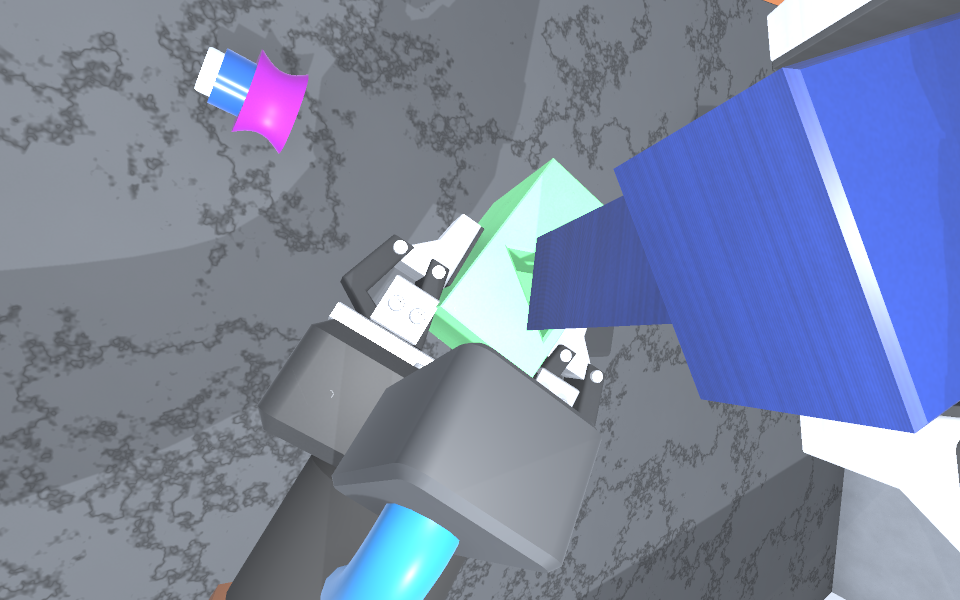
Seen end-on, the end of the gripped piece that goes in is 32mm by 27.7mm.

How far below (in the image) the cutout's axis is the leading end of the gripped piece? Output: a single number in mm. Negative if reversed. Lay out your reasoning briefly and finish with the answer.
Tip at (556, 287), cutout at (549, 283)
Gap along the axis ≈ 0.4 mm
Pushed straight in, it lands at (555, 288)
Its miss has a component of 6.0 px toward the bottom of the picture
Scale that way ≈ 2.91 px/mm
Offset = 6.0 / 2.91 = 2.1 mm
Final answer: 2.1
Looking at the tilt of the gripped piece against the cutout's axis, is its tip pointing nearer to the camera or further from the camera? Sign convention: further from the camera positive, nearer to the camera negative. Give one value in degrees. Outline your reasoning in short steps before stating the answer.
If it were straight, the gripped piece would be seen about 27° from end-on
It's seen about 27° from end-on
Its tail end leans 27 - 27 = 0°
Final answer: 0
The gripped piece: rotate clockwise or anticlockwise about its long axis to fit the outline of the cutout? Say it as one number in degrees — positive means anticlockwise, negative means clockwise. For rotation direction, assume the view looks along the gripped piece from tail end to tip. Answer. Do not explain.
30
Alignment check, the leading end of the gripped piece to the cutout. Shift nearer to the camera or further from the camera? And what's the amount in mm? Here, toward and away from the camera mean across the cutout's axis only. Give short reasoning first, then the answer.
Tip at (556, 287), cutout at (549, 283)
Gap along the axis ≈ 0.4 mm
Pushed straight in, it lands at (555, 288)
Its miss has a component of 4.6 px further from the camera
Scale that way ≈ 2.62 px/mm
Offset = 4.6 / 2.62 = 1.8 mm
Final answer: nearer, 1.8 mm
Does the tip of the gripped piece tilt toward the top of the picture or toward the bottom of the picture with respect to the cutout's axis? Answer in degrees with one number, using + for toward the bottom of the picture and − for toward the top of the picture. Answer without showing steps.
1
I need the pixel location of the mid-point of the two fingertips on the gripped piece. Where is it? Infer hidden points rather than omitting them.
(817, 227)
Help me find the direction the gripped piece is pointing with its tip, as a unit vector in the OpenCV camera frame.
[-0.30, 0.08, 0.95]
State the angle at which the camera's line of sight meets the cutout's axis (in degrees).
27 deg
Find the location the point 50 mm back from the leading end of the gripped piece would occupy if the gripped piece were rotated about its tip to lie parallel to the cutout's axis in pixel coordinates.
(649, 269)
